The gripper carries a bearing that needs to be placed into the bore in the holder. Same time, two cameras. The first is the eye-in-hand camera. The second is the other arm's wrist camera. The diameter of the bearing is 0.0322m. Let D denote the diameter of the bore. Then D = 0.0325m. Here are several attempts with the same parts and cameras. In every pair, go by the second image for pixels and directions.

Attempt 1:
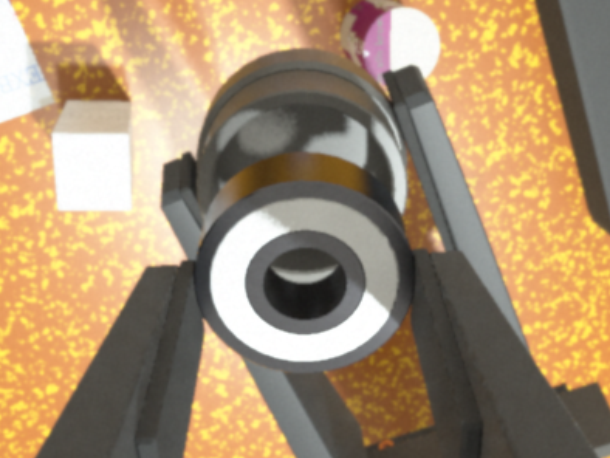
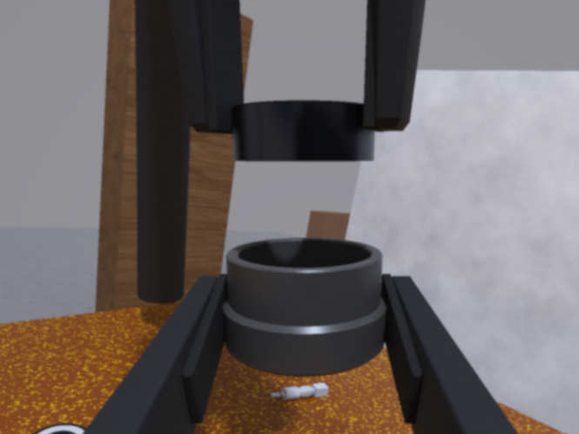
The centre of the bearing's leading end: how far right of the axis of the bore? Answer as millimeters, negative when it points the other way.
0

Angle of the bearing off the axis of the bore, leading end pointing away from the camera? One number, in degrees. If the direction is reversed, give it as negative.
0

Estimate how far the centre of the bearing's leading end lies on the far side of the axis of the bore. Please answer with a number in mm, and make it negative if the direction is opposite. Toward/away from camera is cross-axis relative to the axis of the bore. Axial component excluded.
0
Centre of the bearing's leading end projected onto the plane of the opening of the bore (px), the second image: (304, 251)
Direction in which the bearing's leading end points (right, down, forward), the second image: [0.00, 0.95, 0.30]
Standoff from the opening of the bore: 21 mm

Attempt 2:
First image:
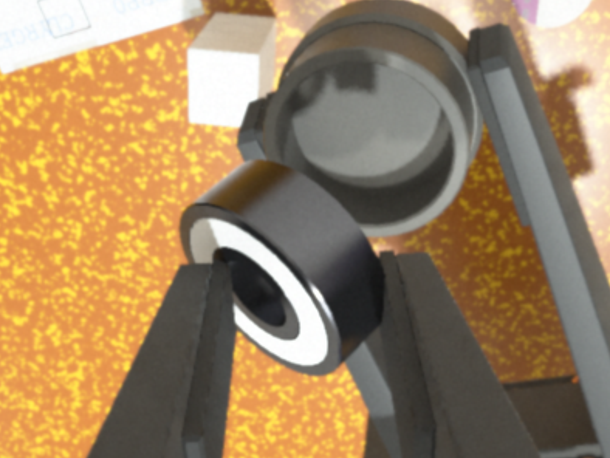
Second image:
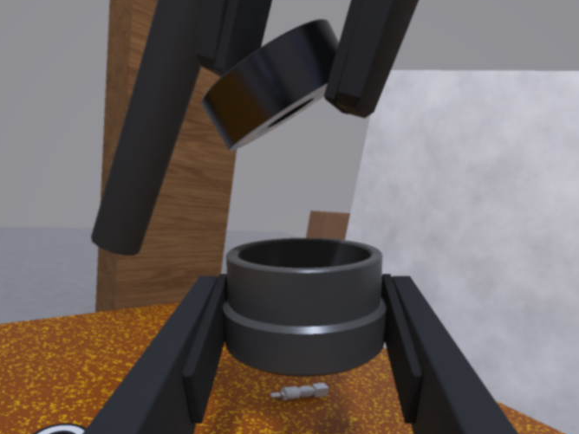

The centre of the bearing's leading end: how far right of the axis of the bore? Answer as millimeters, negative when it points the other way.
-3

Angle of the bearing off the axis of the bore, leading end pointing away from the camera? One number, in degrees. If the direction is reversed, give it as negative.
1

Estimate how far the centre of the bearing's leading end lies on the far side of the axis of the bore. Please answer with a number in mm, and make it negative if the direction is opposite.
0
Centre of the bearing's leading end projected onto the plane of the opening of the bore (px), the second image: (292, 251)
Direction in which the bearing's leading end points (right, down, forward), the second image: [0.50, 0.82, 0.28]
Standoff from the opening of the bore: 32 mm
